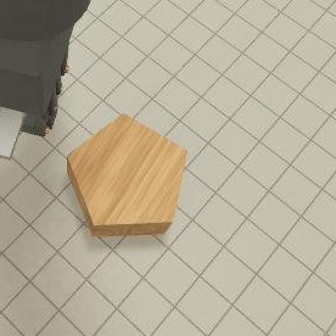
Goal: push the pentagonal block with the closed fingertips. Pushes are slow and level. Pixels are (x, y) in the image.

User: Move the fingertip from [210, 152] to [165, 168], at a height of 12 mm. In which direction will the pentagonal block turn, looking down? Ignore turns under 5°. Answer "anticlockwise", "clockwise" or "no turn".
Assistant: no turn
